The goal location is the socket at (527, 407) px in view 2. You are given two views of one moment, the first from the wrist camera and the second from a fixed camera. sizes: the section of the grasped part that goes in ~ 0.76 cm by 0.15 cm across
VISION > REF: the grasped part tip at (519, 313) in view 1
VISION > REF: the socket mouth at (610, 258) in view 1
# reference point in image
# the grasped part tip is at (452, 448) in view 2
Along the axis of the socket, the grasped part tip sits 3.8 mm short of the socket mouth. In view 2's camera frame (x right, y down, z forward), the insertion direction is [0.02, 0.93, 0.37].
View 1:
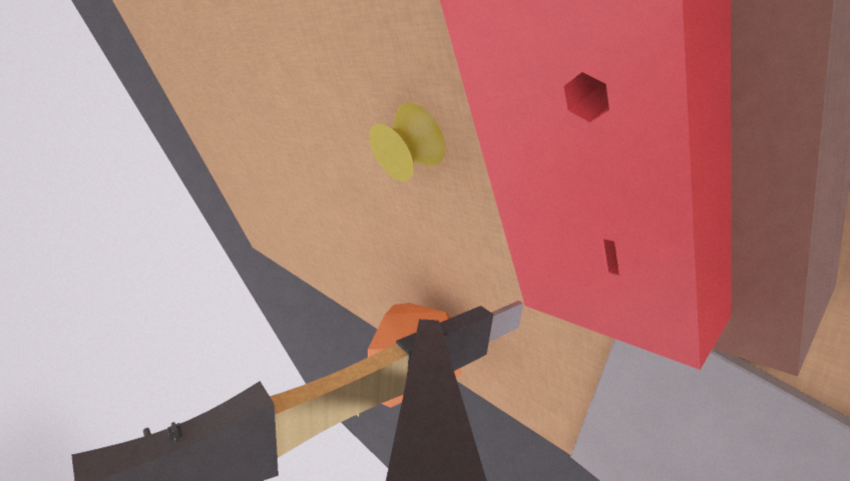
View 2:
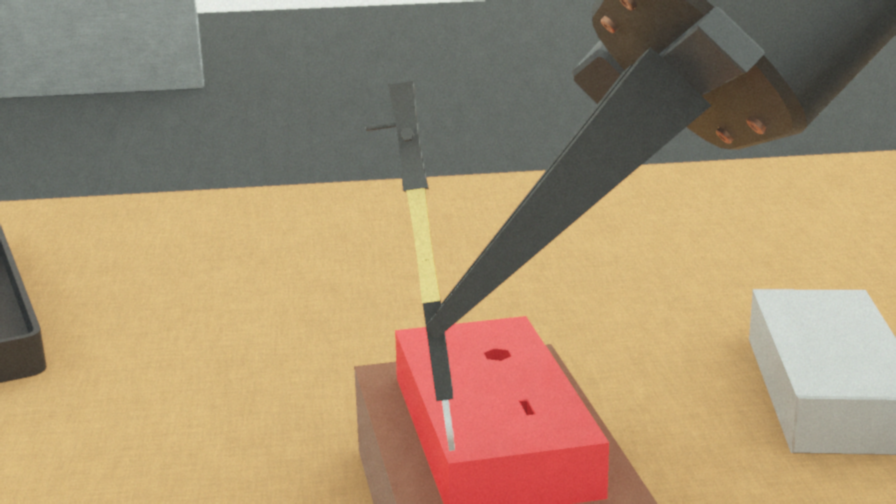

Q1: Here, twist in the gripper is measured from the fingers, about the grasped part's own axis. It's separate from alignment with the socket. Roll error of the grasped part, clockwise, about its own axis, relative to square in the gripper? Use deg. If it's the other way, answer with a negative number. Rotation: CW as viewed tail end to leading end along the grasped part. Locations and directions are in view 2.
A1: 0
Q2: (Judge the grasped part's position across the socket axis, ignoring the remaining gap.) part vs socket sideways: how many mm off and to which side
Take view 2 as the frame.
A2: 20 mm, left
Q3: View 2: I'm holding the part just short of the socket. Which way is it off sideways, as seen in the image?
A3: Left.
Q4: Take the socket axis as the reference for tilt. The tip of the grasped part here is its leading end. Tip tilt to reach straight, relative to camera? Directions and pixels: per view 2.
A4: 20° away from the camera.
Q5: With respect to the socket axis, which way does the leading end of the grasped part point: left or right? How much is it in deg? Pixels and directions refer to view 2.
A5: right, 7°
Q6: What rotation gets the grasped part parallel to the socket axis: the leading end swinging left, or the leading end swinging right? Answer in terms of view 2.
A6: left
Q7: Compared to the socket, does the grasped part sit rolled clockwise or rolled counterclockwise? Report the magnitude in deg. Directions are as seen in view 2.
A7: clockwise, 11°
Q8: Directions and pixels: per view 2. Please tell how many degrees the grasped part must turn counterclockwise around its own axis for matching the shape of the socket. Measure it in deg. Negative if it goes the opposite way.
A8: +11
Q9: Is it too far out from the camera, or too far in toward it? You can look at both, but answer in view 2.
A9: Too far in toward the camera, 28 mm.
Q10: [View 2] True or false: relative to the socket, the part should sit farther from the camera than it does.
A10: True
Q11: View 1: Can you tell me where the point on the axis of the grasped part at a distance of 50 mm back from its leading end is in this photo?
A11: (345, 393)
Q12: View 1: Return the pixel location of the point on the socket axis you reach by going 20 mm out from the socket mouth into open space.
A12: (554, 323)
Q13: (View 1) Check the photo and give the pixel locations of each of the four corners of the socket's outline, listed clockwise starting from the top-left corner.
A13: (602, 239), (613, 242), (618, 276), (607, 273)
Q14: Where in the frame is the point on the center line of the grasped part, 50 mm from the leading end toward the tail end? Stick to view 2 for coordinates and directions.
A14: (424, 249)
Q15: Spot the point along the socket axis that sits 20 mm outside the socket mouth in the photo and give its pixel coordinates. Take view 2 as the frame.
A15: (527, 340)
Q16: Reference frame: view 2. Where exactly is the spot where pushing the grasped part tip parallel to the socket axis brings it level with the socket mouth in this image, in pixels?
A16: (452, 461)
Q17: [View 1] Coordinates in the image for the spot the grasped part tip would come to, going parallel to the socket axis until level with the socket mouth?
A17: (527, 304)
